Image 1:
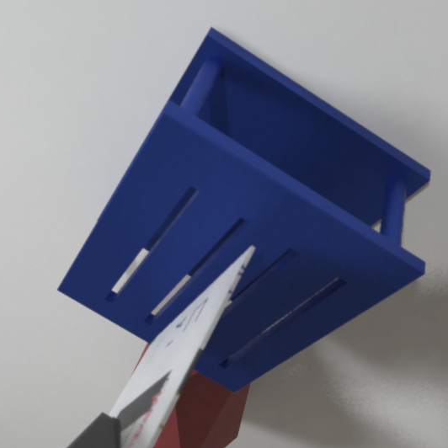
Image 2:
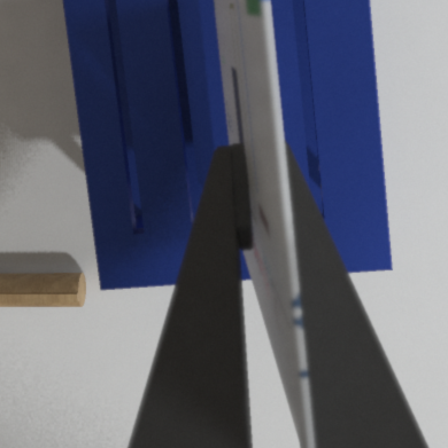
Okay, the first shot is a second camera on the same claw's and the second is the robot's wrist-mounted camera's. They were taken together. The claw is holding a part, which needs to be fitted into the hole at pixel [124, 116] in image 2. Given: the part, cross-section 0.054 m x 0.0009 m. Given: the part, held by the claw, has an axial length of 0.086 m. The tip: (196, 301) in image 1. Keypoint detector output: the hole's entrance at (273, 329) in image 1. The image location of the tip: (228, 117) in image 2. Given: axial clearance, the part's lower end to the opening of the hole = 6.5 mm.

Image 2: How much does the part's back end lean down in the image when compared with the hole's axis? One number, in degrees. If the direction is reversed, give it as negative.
-1
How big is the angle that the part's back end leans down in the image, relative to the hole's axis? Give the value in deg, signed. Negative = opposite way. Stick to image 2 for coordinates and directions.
-1
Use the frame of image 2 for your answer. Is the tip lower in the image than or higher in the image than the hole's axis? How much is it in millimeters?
higher, 1.2 mm
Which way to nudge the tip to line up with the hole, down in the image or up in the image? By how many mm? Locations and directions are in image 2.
down, 1.2 mm
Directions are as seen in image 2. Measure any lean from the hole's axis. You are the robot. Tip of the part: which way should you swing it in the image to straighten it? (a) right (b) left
a
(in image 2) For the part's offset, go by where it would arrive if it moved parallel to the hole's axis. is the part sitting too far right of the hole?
yes
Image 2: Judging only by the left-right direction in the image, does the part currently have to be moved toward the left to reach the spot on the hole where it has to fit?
Yes
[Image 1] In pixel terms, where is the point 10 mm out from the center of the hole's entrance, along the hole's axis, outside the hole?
(266, 358)
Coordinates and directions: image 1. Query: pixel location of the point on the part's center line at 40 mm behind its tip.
(128, 422)
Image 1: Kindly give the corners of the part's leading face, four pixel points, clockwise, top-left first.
(154, 339), (248, 248), (252, 250), (156, 340)
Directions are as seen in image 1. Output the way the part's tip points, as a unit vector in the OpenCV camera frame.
[0.46, -0.67, 0.58]
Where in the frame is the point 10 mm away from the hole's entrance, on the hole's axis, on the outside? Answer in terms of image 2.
(116, 124)
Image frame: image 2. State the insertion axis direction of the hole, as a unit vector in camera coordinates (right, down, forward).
[0.10, -0.13, 0.99]
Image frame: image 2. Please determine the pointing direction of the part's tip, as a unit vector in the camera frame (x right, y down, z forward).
[-0.02, -0.11, 0.99]
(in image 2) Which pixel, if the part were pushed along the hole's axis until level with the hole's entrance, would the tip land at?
(229, 113)
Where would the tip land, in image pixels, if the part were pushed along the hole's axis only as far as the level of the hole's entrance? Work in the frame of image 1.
(203, 283)
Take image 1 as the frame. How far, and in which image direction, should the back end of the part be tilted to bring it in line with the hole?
7° to the right
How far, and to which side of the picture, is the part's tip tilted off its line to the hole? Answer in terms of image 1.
7° to the right
